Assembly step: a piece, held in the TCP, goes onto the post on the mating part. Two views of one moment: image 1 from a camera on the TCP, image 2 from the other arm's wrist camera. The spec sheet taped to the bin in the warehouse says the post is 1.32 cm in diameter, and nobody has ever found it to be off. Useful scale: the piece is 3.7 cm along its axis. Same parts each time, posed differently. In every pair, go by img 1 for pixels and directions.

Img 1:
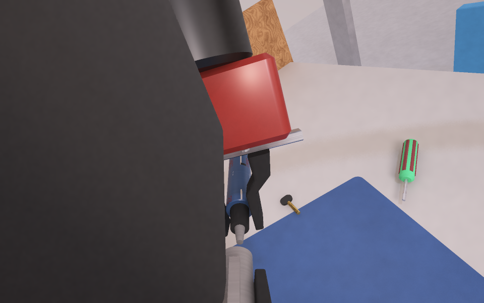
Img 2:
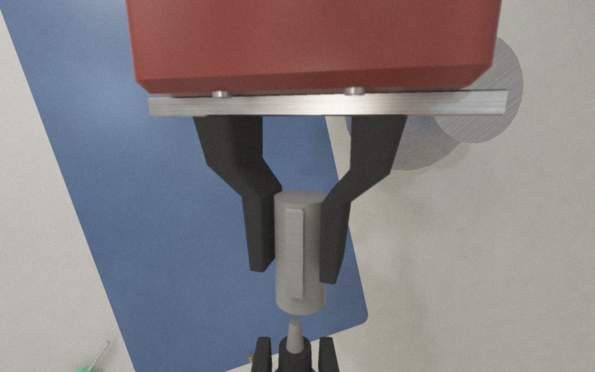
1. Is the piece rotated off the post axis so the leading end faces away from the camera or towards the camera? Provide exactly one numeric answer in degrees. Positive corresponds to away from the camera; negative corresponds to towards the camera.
0.0
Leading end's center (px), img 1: (236, 256)
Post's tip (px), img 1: (239, 242)

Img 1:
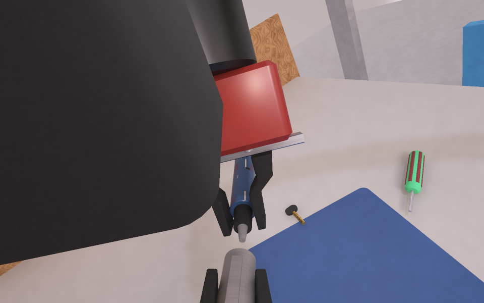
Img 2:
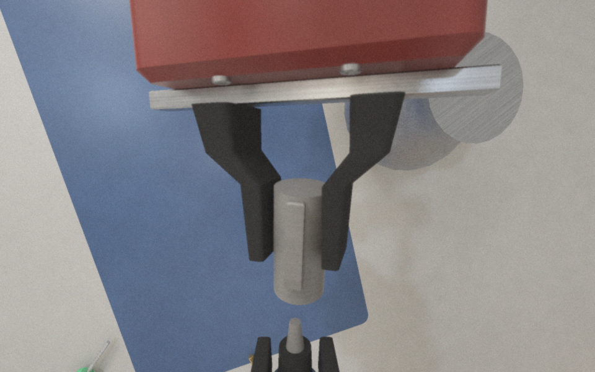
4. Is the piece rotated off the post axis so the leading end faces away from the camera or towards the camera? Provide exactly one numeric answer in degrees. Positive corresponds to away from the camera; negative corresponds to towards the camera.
5.4
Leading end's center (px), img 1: (240, 260)
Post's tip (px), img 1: (242, 240)

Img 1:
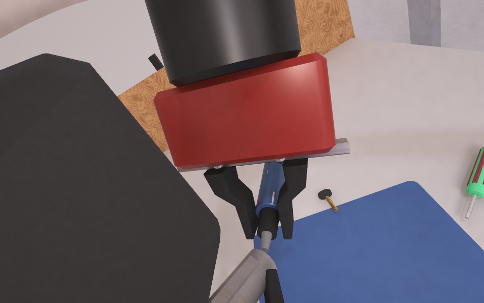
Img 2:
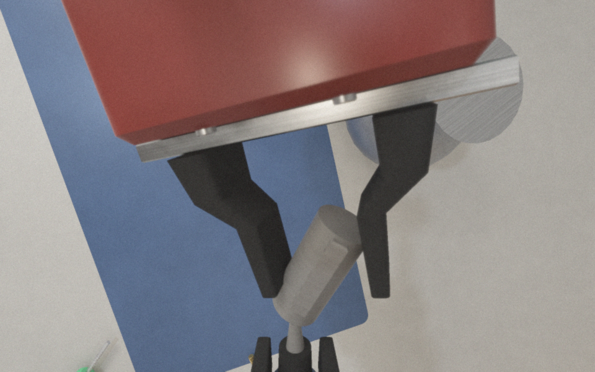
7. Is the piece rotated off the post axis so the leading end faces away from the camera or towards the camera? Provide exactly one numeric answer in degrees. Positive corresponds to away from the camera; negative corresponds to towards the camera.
6.4
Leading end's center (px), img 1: (263, 262)
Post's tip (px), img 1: (264, 250)

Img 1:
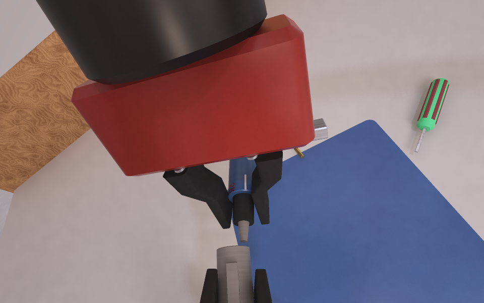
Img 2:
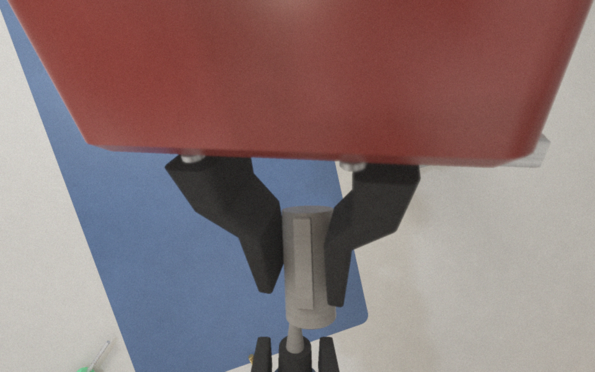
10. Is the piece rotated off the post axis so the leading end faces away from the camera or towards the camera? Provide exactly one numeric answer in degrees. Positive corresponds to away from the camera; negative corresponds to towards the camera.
-8.6
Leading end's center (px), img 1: (232, 248)
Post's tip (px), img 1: (243, 241)

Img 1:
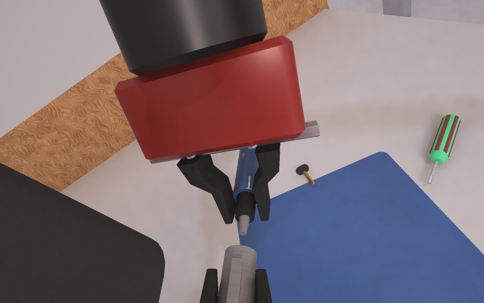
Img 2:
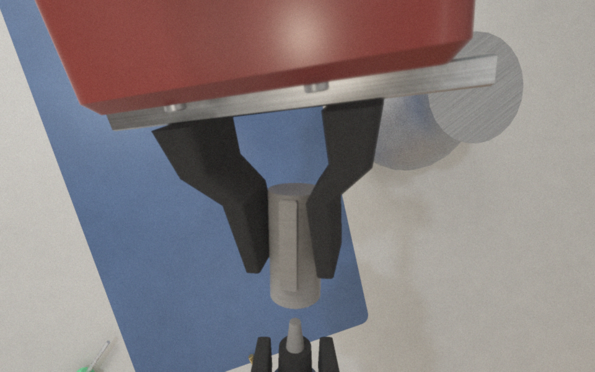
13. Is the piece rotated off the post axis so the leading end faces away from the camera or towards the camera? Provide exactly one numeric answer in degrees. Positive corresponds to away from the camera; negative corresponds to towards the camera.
-0.2
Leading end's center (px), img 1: (240, 252)
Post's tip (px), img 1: (243, 233)
